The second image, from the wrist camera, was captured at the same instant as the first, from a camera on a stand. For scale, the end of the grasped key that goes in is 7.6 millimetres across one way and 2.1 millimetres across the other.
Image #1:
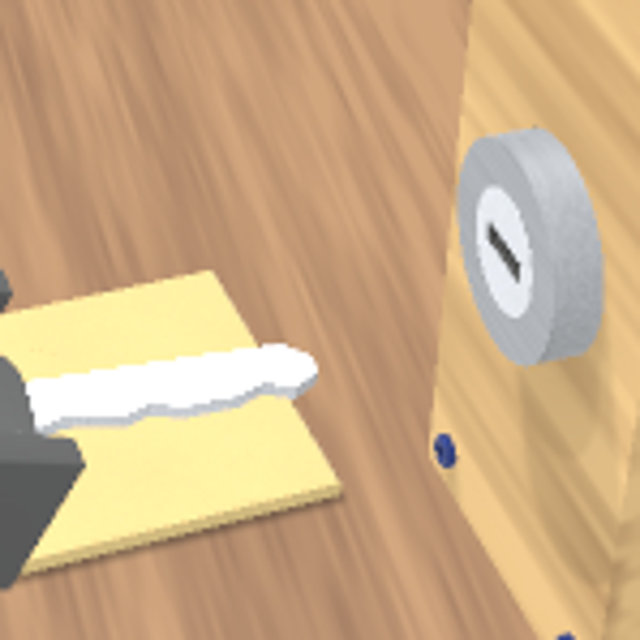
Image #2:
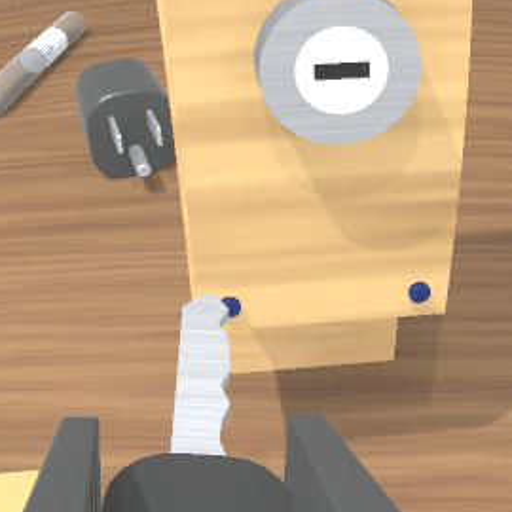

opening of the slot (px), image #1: [504, 251]
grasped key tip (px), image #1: [314, 370]
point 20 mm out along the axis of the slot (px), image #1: [318, 288]
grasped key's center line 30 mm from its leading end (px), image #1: [49, 411]
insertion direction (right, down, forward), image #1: [0.92, -0.18, 0.36]
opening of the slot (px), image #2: [341, 71]
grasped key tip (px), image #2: [208, 301]
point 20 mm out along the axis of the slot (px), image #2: [375, 130]
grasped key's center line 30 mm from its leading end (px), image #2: [202, 450]
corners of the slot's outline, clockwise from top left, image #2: [313, 64], [369, 61], [369, 77], [314, 80]
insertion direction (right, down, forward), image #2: [0.03, -0.68, 0.73]
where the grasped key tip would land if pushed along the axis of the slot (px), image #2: [204, 261]
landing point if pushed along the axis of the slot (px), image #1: [402, 351]
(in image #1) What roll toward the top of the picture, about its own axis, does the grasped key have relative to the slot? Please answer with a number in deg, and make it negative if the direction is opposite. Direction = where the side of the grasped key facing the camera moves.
-7
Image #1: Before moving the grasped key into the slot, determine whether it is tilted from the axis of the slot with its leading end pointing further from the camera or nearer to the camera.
nearer
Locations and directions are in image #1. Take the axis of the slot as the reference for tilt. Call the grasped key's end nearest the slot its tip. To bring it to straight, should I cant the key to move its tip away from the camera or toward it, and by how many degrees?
Tip away from the camera, 4°
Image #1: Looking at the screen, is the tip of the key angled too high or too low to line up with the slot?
Too low
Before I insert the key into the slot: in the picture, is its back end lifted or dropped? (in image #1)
Lifted
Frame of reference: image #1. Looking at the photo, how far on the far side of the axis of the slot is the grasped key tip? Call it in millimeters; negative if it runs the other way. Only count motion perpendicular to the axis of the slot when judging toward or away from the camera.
36.6
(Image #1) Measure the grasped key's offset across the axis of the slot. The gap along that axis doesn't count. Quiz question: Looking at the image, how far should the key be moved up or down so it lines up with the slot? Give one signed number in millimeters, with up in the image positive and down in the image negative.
+8.3 mm
